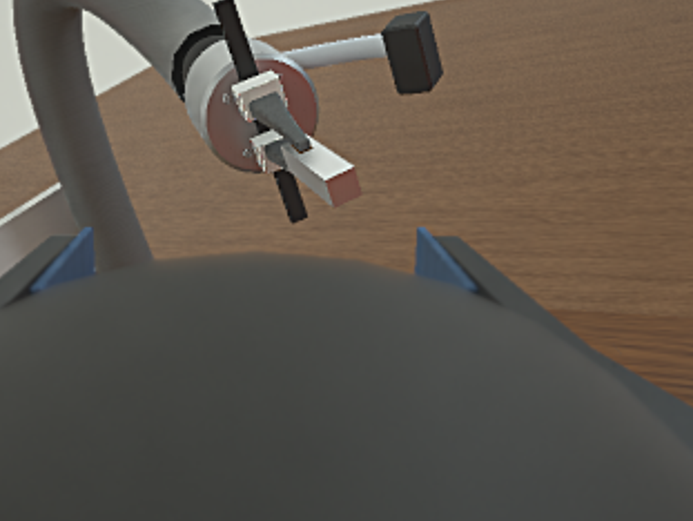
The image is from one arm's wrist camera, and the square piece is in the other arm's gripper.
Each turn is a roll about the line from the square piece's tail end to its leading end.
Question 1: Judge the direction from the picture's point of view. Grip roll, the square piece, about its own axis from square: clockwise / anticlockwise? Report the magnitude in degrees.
0°

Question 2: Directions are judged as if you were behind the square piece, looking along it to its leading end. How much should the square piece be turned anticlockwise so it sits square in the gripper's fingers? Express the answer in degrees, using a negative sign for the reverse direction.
0

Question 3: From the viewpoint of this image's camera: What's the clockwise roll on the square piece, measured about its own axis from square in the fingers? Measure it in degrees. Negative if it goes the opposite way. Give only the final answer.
0
